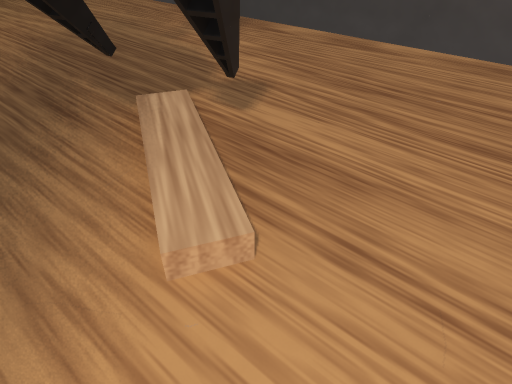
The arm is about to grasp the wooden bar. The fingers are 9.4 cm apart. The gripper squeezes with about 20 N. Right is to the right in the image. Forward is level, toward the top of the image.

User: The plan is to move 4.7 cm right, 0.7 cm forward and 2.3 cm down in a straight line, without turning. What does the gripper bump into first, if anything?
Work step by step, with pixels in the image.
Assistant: Path of the gripper's tip: (167, 61) to (239, 91)
Height above the table: 4.2 cm to 1.8 cm
Nothing is in the way.
Answer: Nothing
